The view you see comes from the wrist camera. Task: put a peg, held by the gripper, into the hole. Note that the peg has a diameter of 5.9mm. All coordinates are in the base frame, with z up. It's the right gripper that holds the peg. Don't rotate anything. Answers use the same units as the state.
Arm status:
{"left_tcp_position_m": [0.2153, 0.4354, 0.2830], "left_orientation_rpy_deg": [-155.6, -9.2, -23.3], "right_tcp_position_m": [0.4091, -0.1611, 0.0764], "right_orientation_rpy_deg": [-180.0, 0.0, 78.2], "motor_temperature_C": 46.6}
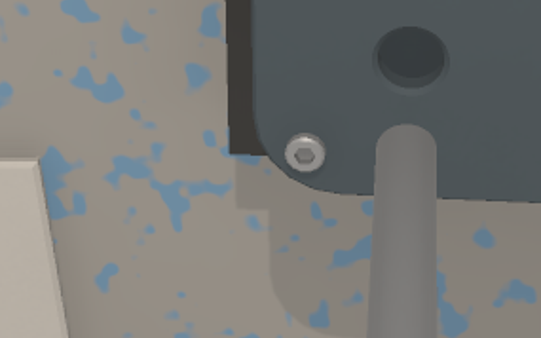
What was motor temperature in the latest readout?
46.6 C
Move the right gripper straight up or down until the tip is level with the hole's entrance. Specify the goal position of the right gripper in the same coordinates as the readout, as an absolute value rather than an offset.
[0.4091, -0.1611, 0.0658]
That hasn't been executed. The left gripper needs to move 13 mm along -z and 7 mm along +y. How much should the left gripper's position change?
[0.0000, 0.0070, -0.0130]
